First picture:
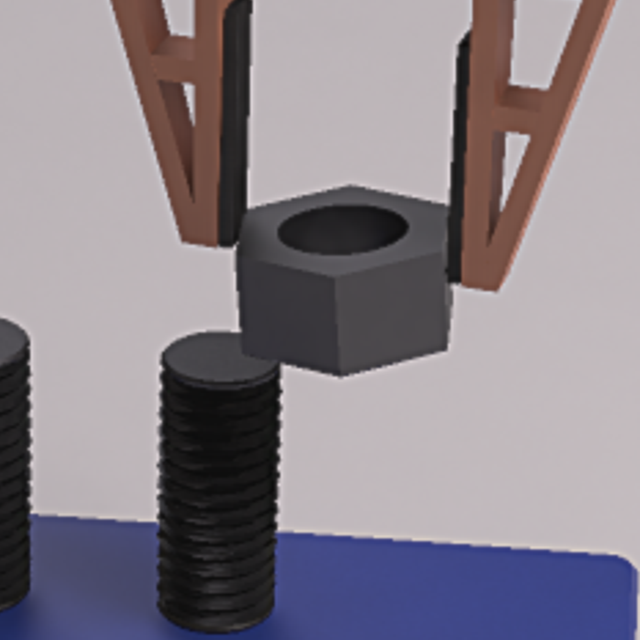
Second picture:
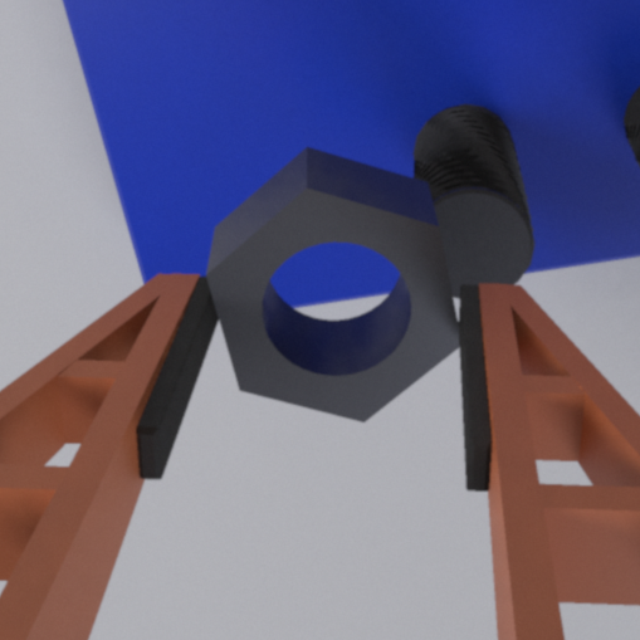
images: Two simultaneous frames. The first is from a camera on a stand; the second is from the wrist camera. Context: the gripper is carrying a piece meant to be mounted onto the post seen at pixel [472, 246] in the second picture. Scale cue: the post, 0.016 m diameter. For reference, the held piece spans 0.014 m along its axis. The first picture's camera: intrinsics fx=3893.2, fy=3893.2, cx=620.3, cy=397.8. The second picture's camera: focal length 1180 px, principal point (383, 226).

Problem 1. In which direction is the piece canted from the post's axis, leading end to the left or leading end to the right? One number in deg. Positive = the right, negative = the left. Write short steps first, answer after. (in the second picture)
Leading end at (334, 259)
10 mm back along its center line: (336, 296)
If it were straight, that would be at (327, 295)
The difference has a component of 8.4 px to the right
At about 8.86 px/mm, that's 8.4 / 8.86 = 0.9 mm
Its tail end leans asin(0.9 / 10) = 5° that way, so its leading end points to the left
Answer: -5
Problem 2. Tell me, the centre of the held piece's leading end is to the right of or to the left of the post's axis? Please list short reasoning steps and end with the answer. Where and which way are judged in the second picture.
Leading end at (334, 259), post at (472, 246)
Gap along the axis ≈ 7.1 mm
Pushed straight on, it lands at (338, 236)
Its miss has a component of 134.3 px to the left
Scale that way ≈ 7.94 px/mm
Offset = 134.3 / 7.94 = 16.9 mm
Answer: left
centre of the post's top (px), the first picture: (221, 355)
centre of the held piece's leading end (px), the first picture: (348, 329)
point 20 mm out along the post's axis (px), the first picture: (224, 212)
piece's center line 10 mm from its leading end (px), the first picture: (344, 256)
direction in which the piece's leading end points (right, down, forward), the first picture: [0.02, 0.90, 0.43]
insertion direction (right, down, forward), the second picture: [0.04, -0.38, 0.92]
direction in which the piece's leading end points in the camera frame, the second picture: [-0.06, -0.39, 0.92]
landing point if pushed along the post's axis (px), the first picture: (346, 379)
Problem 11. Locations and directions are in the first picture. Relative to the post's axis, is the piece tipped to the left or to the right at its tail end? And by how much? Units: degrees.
left, 5°
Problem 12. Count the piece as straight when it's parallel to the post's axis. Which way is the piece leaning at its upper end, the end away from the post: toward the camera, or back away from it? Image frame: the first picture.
Back away from it
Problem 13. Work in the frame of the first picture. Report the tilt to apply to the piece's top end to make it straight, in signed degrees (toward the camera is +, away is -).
+2°
